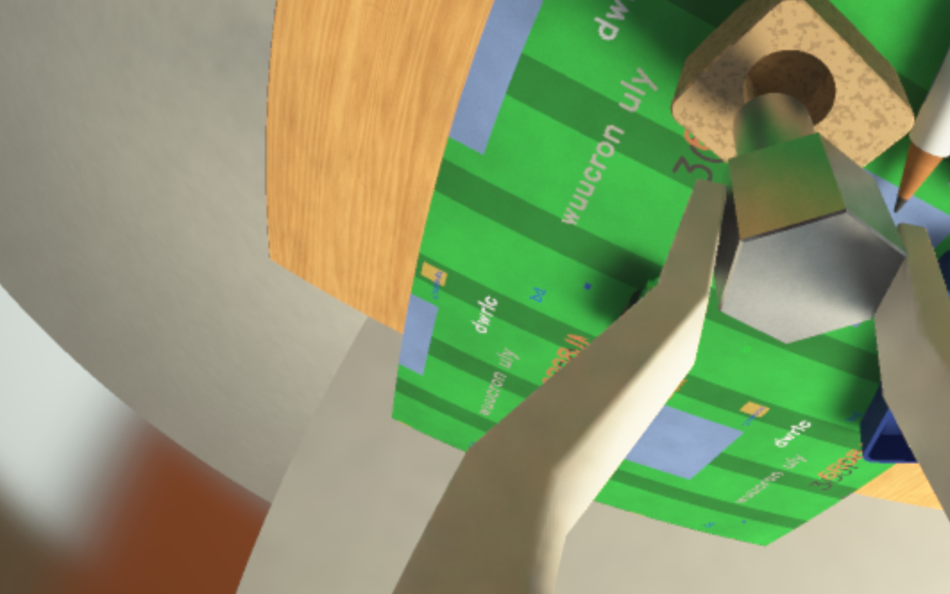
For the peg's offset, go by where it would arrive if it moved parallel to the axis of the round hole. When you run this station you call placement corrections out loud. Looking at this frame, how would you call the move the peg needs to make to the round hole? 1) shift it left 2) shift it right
2
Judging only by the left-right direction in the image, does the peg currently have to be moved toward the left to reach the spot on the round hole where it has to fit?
No
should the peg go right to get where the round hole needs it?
yes
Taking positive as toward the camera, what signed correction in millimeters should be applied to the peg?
+5.0 mm
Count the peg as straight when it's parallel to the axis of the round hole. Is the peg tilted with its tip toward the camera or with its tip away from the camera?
It's tilted 4° with its tip toward the camera.
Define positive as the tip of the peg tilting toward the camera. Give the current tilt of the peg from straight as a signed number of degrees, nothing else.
4
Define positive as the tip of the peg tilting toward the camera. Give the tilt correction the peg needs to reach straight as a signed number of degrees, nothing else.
-4
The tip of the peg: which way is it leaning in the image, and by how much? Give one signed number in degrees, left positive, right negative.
9°
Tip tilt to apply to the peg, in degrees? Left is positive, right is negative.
-9°
